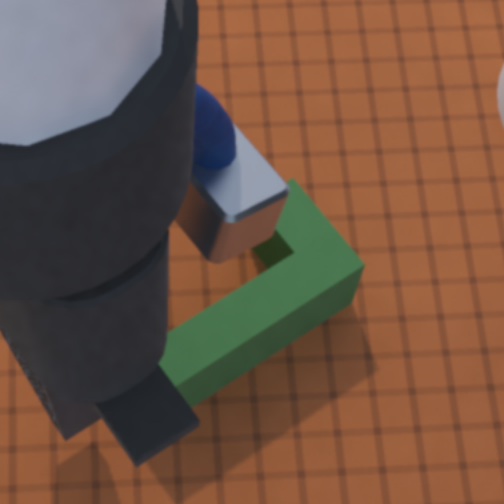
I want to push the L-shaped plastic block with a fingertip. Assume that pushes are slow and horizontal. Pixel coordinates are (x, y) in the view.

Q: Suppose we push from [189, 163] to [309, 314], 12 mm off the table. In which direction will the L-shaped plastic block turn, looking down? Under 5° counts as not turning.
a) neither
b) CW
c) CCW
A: b
